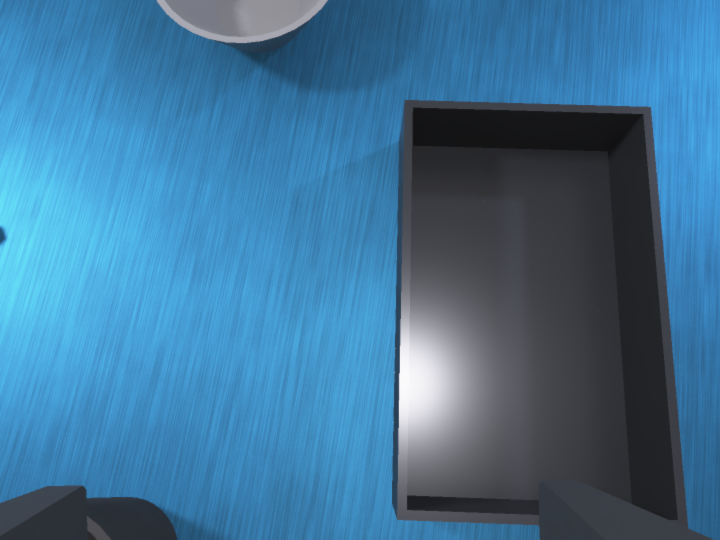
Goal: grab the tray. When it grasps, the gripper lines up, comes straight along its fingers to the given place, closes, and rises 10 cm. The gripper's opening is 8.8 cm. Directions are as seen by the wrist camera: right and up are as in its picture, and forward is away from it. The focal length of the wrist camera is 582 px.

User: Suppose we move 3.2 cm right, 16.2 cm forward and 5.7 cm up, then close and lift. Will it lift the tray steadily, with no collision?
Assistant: Yes.

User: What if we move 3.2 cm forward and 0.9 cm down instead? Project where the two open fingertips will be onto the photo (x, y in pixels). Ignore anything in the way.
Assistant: (147, 498) and (499, 494)

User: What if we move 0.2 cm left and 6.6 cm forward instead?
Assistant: (179, 425) and (465, 421)

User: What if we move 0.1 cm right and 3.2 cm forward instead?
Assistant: (150, 461) and (503, 457)

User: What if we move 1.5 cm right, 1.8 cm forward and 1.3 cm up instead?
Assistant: (191, 425) and (581, 420)

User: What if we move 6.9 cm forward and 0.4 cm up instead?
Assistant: (190, 409) and (471, 406)

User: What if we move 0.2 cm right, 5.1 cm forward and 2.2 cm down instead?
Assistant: (179, 516) and (491, 513)

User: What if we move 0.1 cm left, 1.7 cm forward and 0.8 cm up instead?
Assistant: (120, 446) and (512, 442)
